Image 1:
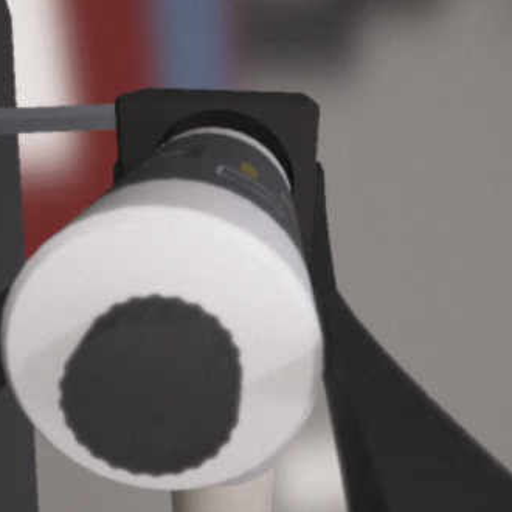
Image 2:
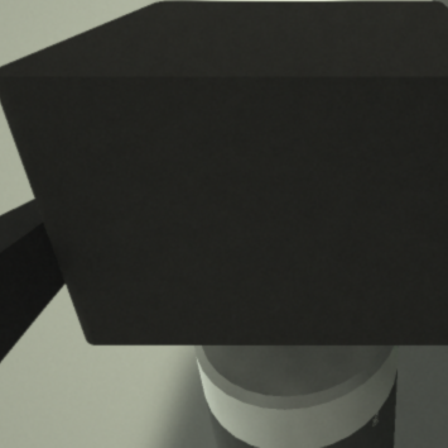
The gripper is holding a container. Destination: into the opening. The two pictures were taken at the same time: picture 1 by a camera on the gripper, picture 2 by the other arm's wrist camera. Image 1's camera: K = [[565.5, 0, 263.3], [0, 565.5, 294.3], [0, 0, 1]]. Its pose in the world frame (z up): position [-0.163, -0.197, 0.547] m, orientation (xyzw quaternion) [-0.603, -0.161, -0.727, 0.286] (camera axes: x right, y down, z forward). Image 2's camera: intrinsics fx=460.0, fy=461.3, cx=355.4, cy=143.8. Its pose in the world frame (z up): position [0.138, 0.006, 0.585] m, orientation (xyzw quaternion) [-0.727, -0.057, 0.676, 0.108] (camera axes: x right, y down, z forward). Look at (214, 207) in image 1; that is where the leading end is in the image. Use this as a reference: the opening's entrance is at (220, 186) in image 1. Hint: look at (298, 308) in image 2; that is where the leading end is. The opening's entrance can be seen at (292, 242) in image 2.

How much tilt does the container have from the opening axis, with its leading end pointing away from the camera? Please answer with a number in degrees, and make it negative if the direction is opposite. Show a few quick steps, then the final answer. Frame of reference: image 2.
Leading end at (298, 308)
50 mm back along its center line: (307, 414)
If it were straight, that would be at (306, 414)
The difference has a component of 0.2 px nearer to the camera
At about 2.72 px/mm, that's 0.2 / 2.72 = 0.1 mm
Its tail end leans asin(0.1 / 50) = 0° that way
=> 0
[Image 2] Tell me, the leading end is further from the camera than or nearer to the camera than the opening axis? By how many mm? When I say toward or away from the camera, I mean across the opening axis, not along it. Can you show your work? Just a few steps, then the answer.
Image 2: leading end at (298, 308), opening at (292, 242)
Image 1: leading end at (214, 207), opening at (220, 186)
Let g be the gap along the axis, d the offset away from image 2's camera, and s the offset to the right in image 2
s ≈ 0.2 mm
In image 2 it looks 19.8 mm out along the axis: 0.79 g - 0.61 d = 19.8
In image 1 it looks 8.3 mm out along the axis: 0.21 g - 0.97 d + 0.12 s = 8.3
Solving: g = 22.2 mm, d = -3.7 mm
=> 3.7 mm nearer
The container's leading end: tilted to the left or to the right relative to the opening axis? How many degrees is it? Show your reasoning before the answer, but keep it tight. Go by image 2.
Leading end at (298, 308)
50 mm back along its center line: (307, 414)
If it were straight, that would be at (306, 414)
The difference has a component of 1.1 px to the right
At about 2.88 px/mm, that's 1.1 / 2.88 = 0.4 mm
Its tail end leans asin(0.4 / 50) = 0° that way
=> 0 degrees
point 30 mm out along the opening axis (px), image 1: (215, 202)
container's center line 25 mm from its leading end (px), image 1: (209, 223)
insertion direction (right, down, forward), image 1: [-0.01, -0.38, 0.92]
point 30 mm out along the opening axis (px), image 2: (298, 318)
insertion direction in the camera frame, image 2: [0.00, -0.90, -0.44]
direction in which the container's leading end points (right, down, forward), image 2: [-0.01, -0.90, -0.44]
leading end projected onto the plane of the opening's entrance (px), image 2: (294, 250)
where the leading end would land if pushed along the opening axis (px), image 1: (218, 194)
